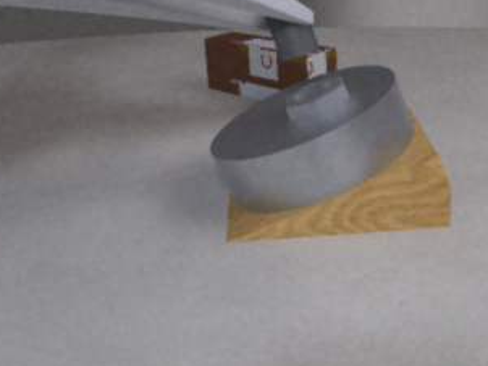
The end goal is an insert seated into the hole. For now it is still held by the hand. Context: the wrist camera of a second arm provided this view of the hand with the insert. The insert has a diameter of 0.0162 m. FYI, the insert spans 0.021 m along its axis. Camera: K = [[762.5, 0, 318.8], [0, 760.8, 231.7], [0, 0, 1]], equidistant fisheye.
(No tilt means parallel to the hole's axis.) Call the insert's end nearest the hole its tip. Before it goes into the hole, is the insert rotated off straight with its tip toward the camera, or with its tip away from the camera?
It's rotated with its tip toward the camera.
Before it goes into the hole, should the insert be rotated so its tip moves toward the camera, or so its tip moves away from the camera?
It should be rotated so its tip moves away from the camera.
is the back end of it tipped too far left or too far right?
right
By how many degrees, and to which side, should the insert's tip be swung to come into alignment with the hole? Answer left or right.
4 degrees, right
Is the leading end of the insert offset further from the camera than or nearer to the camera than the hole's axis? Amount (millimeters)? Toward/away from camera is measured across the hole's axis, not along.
Unclear from this view: somewhere between 4.0 mm nearer and 7.0 mm further. I'd look again from closer, or from another side.
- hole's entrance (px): (313, 91)
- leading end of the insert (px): (300, 55)
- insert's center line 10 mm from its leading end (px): (292, 31)
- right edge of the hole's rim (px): (332, 83)
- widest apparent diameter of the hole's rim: 41 px
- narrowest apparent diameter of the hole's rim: 11 px
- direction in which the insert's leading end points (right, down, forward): [0.32, 0.91, 0.25]
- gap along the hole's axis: 15.6 mm
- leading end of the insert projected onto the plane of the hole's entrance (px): (315, 90)
